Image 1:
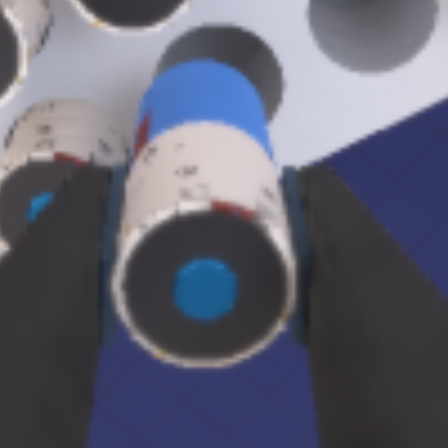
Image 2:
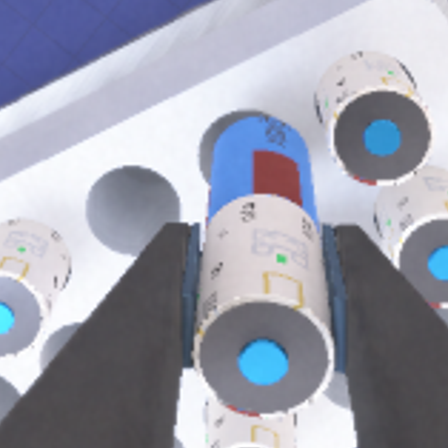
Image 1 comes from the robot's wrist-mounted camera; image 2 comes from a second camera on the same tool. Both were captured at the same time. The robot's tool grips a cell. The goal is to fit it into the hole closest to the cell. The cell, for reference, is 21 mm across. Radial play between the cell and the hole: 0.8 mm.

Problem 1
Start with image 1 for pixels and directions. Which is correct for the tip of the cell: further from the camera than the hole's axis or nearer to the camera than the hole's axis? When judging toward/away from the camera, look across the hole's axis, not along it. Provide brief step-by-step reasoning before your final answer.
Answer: Image 1: tip at (201, 121), hole at (218, 86)
Image 2: tip at (260, 160), hole at (247, 157)
Let g be the gap along the axis, d the offset away from image 1's camera, and s the offset to the right in image 1
s ≈ -3.0 mm
In image 1 it looks 5.6 mm out along the axis: 0.31 g + 0.95 d + 0.02 s = 5.6
In image 2 it looks 0.8 mm out along the axis: 0.34 g - 0.94 d + 0.02 s = 0.8
Solving: g = 10.0 mm, d = 2.7 mm
=> Further
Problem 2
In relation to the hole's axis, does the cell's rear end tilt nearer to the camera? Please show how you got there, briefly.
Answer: Tip at (201, 121)
50 mm back along its center line: (204, 226)
If it were straight, that would be at (200, 250)
The difference has a component of 23.5 px nearer to the camera
At about 7.02 px/mm, that's 23.5 / 7.02 = 3.3 mm
Its rear end leans asin(3.3 / 50) = 4° that way, so its tip points further from the camera
=> Yes
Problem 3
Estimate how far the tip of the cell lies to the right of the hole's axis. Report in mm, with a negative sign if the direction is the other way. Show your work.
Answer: Tip at (201, 121), hole at (218, 86)
Gap along the axis ≈ 10.0 mm
Pushed straight in, it lands at (201, 102)
Its miss has a component of 17.3 px to the left
Scale that way ≈ 5.78 px/mm
Offset = 17.3 / 5.78 = 3.0 mm
=> -3.0
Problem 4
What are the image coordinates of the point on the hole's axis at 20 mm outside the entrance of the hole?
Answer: (219, 125)
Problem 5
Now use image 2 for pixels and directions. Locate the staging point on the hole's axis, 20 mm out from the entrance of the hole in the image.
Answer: (247, 190)
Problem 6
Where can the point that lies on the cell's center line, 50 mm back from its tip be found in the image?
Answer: (262, 285)
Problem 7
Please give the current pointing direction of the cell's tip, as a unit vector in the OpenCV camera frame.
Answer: [0.08, -0.28, 0.96]
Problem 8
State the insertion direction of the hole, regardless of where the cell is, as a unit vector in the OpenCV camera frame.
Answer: [0.07, -0.21, 0.97]
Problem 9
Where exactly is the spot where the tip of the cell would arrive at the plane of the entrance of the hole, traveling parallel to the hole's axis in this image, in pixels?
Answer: (260, 145)
